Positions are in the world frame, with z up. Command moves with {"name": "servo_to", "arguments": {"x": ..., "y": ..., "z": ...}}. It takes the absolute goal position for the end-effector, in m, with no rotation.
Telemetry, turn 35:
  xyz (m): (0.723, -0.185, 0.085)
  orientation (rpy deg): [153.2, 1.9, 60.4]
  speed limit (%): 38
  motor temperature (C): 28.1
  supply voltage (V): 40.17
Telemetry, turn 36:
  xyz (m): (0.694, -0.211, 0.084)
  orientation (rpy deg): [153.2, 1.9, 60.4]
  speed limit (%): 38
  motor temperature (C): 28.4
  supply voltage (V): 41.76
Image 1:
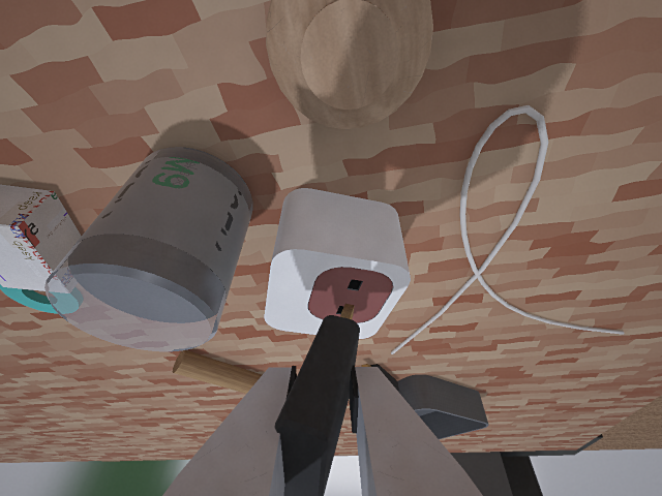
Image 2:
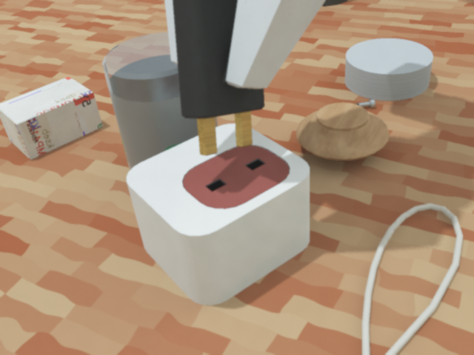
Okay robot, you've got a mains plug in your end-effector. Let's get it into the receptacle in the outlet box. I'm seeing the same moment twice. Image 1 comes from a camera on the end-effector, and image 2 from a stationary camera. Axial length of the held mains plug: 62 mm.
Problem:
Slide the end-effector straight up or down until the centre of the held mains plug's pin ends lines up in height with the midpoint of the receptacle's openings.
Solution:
{"name": "servo_to", "arguments": {"x": 0.694, "y": -0.211, "z": 0.070}}
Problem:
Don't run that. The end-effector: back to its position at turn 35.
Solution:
{"name": "servo_to", "arguments": {"x": 0.723, "y": -0.185, "z": 0.085}}
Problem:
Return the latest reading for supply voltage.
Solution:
41.76 V
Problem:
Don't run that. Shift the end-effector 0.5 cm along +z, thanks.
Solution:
{"name": "servo_to", "arguments": {"x": 0.694, "y": -0.211, "z": 0.089}}
